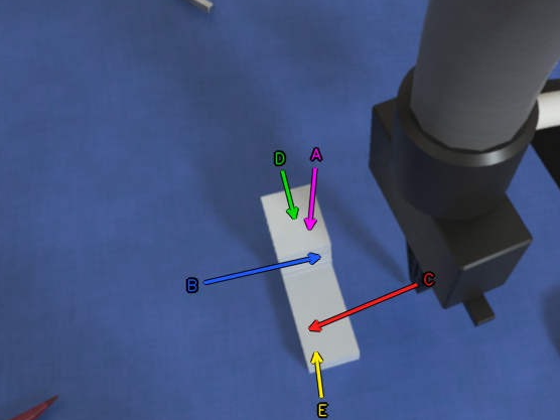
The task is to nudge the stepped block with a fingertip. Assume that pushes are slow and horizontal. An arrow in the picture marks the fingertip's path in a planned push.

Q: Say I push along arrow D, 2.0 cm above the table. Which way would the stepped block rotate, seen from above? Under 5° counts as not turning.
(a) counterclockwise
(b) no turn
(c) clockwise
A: b
